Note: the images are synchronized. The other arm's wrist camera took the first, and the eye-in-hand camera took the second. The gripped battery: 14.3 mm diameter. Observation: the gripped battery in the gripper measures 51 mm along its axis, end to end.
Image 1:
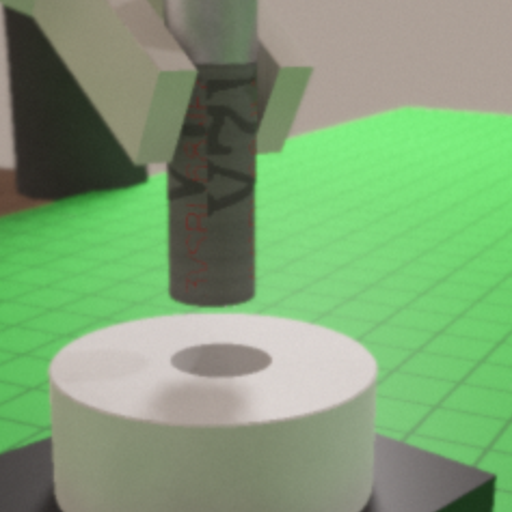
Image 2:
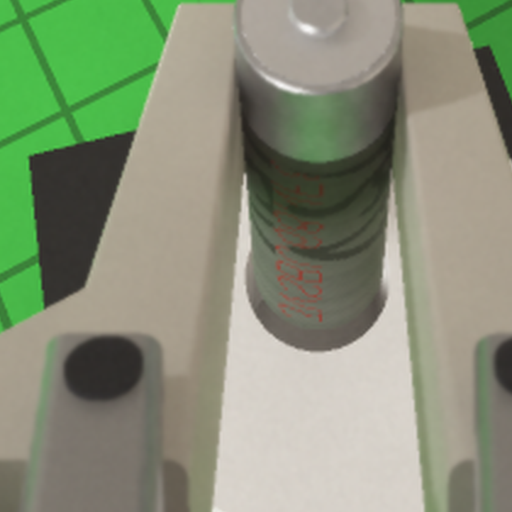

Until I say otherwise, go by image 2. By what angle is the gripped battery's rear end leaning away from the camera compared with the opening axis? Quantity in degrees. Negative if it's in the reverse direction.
0
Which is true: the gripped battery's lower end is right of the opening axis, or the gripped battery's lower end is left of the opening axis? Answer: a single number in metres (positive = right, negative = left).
0.0001
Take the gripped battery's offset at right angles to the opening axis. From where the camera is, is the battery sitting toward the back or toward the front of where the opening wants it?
front
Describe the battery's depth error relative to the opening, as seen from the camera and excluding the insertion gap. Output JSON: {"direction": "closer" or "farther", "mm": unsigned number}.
{"direction": "closer", "mm": 2.8}
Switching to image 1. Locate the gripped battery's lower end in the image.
(212, 296)
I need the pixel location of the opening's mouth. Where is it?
(221, 359)
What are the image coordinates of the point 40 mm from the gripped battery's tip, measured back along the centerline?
(211, 47)
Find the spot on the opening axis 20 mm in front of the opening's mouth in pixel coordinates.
(221, 242)
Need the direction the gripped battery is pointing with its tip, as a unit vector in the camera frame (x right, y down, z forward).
[-0.03, 0.95, 0.31]
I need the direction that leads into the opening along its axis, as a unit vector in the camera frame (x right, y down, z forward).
[-0.03, 0.95, 0.31]
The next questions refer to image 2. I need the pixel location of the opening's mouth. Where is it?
(317, 274)
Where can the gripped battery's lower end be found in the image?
(318, 262)
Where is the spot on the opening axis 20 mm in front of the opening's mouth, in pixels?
(317, 197)
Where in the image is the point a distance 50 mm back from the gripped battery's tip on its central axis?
(318, 13)
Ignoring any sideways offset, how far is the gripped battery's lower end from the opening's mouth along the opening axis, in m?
0.0103 m
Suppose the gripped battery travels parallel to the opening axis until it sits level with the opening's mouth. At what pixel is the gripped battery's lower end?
(318, 299)
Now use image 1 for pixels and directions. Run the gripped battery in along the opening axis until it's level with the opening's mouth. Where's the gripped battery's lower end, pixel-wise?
(212, 354)
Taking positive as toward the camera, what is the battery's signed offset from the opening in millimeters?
-2.4 mm
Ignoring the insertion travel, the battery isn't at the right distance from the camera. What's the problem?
It's too far from the camera.
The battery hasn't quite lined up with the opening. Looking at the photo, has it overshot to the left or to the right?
It has overshot to the left.
